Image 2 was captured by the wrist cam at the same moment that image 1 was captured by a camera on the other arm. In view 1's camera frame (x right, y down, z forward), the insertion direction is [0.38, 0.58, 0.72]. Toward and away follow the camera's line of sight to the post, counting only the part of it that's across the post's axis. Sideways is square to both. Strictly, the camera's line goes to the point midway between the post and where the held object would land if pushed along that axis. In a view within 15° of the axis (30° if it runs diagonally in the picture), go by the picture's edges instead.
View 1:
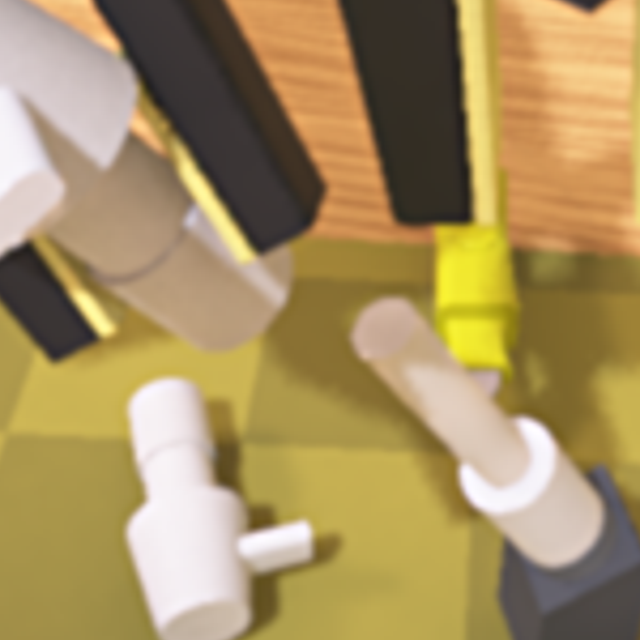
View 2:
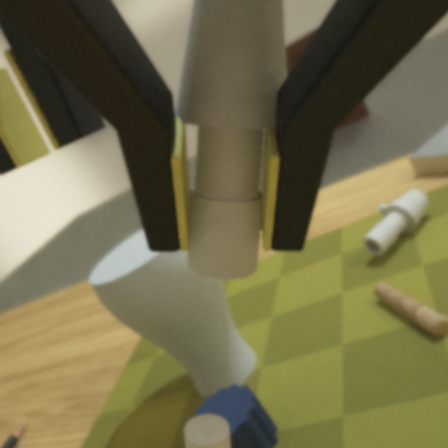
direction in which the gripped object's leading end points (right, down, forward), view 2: [-0.05, 0.95, 0.30]
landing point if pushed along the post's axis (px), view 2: (228, 391)
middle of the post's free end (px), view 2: (206, 429)
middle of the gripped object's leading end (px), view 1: (238, 292)
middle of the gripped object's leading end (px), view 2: (222, 266)

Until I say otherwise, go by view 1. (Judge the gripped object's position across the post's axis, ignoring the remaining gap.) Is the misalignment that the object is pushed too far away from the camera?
No
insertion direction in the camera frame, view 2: [0.06, 0.95, 0.30]

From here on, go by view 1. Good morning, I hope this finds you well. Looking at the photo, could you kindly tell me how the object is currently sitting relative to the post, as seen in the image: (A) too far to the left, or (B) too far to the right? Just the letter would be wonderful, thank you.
A

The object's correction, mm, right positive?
9 mm
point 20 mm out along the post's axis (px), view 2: (200, 342)
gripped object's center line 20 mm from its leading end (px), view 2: (228, 170)
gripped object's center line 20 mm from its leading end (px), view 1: (111, 197)

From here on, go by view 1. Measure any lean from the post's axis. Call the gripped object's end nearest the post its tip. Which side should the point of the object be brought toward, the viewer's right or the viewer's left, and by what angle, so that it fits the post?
The viewer's left, 5.7°

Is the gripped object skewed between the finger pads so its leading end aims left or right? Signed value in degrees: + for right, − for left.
3.6
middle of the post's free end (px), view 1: (383, 328)
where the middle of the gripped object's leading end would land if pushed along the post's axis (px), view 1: (368, 417)
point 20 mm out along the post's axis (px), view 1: (308, 245)
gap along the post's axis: 31 mm

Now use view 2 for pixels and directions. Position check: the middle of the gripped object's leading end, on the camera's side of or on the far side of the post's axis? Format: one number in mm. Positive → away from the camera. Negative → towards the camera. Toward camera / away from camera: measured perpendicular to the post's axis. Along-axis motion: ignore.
12
